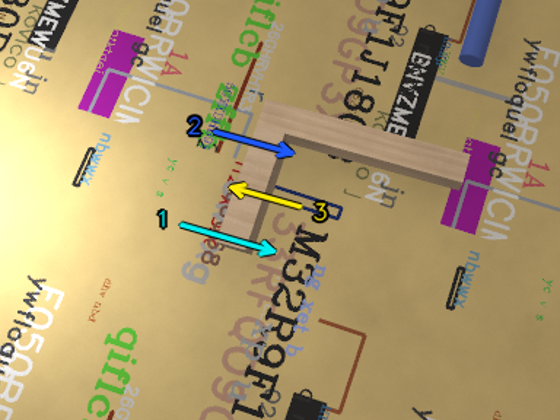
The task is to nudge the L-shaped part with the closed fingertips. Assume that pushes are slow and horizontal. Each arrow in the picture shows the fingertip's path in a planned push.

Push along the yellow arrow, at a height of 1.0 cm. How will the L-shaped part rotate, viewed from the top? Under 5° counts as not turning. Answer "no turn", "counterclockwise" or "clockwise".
clockwise
